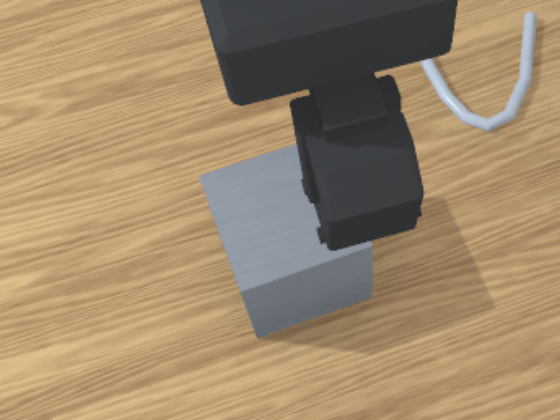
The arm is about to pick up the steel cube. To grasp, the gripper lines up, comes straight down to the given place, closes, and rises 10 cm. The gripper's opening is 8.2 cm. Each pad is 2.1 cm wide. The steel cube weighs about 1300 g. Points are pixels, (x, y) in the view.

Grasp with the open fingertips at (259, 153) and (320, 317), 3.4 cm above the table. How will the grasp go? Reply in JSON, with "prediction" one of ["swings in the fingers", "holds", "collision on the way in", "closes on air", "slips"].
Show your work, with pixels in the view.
Way in: clear.
The fingers overlap it by 2.1 cm from their tips.
Width at the pads: 5.4 cm
Once gripped, the pads press on it head-on.
Weight: about 1300 g
Center of mass: (289, 239), 0.1 cm horizontally from the middle of where it's gripped
The pads can hold that.
Answer: {"prediction": "holds"}
